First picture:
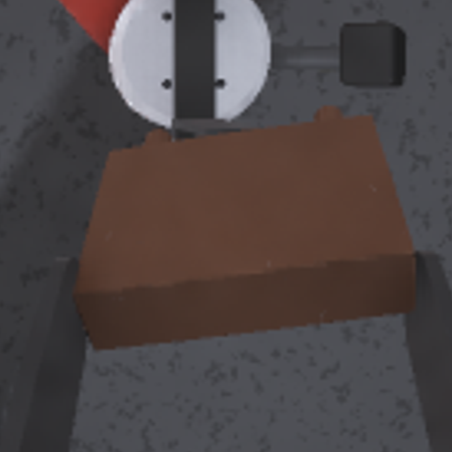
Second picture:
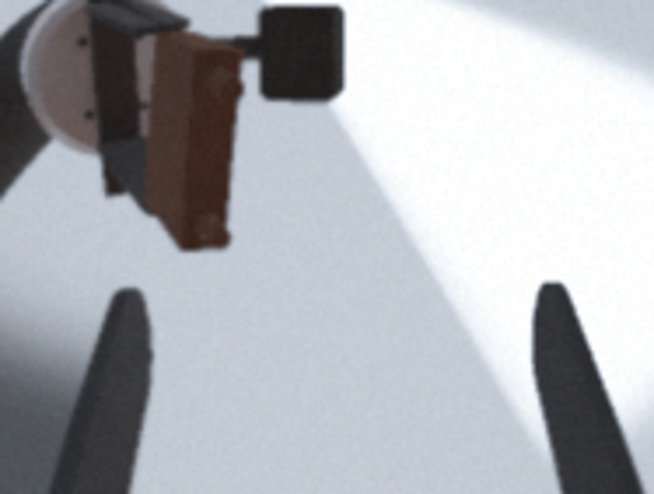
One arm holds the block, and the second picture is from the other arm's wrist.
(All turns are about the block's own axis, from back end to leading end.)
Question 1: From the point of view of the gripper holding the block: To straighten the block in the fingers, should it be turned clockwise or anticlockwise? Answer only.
clockwise
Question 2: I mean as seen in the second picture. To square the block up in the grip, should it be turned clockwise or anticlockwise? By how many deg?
anticlockwise, 8°
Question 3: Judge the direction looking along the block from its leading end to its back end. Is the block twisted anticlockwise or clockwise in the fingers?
clockwise
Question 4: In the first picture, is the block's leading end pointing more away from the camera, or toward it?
away
